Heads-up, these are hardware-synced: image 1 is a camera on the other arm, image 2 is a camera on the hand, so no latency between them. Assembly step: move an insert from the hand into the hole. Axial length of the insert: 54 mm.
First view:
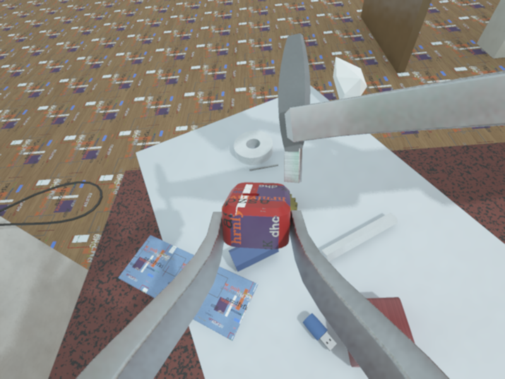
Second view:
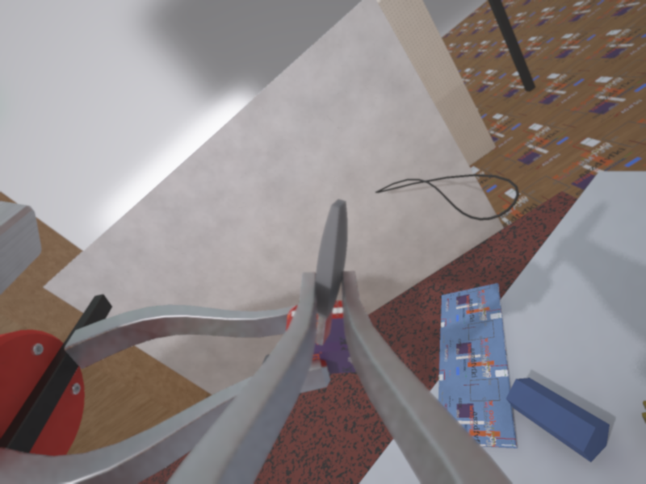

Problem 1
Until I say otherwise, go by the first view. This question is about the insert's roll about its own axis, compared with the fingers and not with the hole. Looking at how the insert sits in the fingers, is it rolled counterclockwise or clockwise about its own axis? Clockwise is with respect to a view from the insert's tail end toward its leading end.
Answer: Clockwise

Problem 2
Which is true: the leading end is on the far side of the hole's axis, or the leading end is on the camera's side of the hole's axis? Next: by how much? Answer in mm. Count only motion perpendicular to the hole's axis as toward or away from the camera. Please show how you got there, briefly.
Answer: The first view: leading end at (292, 181), hole at (250, 194)
The second view: leading end at (322, 338), hole at (322, 315)
Let g be the gap along the axis, d the offset away from the first view's camera, and s the offset to the right in the first view
s ≈ 17.1 mm
In the first view it looks 4.8 mm out along the axis: 0.93 g + 0.37 d - 0.03 s = 4.8
In the second view it looks -0.8 mm across the axis (right is positive): 1.0 d - 0.02 s = -0.8
Solving: g = 5.9 mm, d = -0.5 mm
So: 0.5 mm to the camera's side

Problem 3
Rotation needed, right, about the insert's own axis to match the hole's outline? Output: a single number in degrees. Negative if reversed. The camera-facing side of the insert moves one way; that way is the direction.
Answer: +26

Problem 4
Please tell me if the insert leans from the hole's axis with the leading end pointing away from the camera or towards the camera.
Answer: Towards
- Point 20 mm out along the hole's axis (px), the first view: (249, 146)
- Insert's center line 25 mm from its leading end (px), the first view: (293, 117)
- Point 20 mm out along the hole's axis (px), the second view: (318, 277)
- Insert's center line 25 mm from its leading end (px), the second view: (329, 284)
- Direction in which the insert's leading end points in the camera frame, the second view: [-0.08, 0.85, 0.52]
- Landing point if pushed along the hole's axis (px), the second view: (324, 348)
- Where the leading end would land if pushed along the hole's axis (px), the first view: (292, 195)
